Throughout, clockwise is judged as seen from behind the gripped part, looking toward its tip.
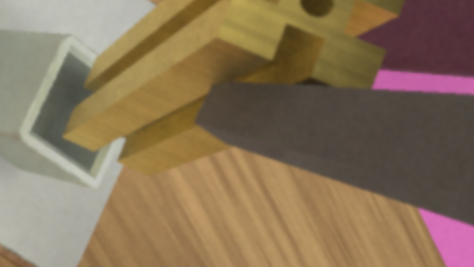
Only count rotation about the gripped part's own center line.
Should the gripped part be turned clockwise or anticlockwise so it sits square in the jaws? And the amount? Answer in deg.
clockwise, 3°
